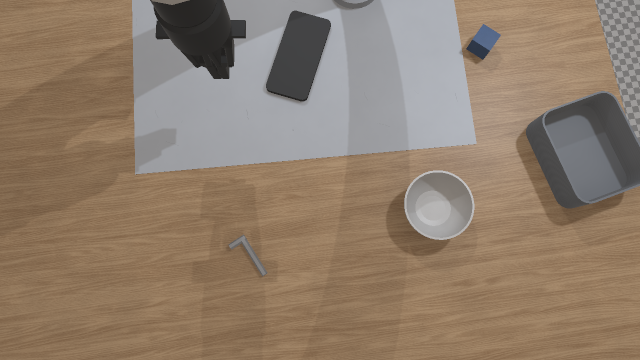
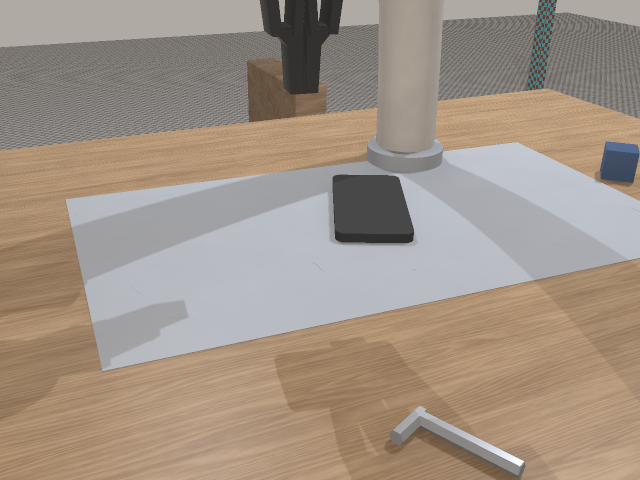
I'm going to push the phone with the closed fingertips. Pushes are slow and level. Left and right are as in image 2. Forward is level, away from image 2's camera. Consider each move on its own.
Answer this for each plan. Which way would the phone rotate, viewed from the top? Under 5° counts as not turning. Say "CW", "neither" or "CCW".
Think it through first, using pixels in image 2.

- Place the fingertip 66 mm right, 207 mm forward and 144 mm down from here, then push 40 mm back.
Center of mass: [369, 205]
Path: [364, 173] to [366, 186]
The line of the push goes through the center of mass.
That leaves almost no lever to turn it.
Answer: neither

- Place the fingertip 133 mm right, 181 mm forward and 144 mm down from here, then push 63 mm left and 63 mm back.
Center of mass: [369, 205]
Path: [426, 182] to [372, 205]
Looking along the push, its line passes 1 mm left of the center of mass.
The fingertip meets that side 45° from head-on, so it slides along it, and the force ends up right of the center of mass.
That turns it counterclockwise.
Answer: CCW

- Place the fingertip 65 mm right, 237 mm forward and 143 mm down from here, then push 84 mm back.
Center of mass: [369, 205]
Path: [361, 164] to [366, 191]
Looking along the push, its line passes 1 mm right of the center of mass.
That leaves almost no lever to turn it.
Answer: neither
